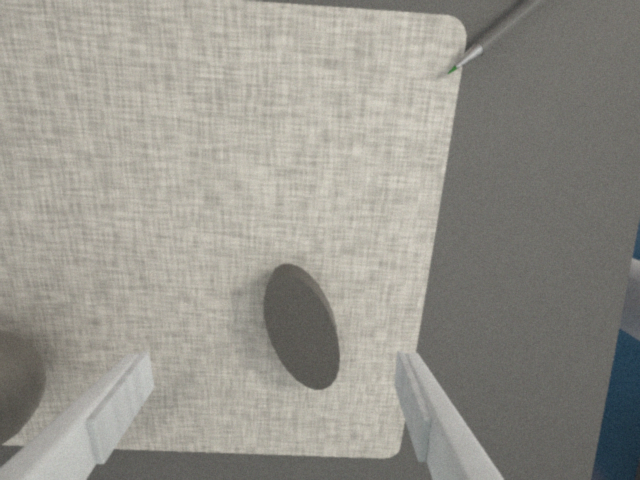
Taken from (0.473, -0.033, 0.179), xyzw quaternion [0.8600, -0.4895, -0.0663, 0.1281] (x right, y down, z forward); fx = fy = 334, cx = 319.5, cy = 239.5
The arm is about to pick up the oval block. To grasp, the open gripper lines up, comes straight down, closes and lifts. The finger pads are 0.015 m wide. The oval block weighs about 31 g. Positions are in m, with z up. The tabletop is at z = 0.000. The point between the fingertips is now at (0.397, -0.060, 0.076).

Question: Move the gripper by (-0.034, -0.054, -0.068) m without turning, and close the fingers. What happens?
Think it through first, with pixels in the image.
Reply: Open fingertips: (265, 374) and (410, 373)
Their height above the table: 0.007 m
Way in: clear.
The fingers overlap it by 0.009 m from their tips.
They meet a corner or a slope.
That's too steep for friction to hold.
Answer: It slips out as the fingers close.

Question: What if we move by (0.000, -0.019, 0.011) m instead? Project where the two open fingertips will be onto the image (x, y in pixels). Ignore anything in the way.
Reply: (189, 415) and (448, 413)

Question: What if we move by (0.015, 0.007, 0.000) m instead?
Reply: (151, 328) and (404, 327)

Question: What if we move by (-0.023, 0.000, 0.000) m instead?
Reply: (128, 413) and (361, 412)
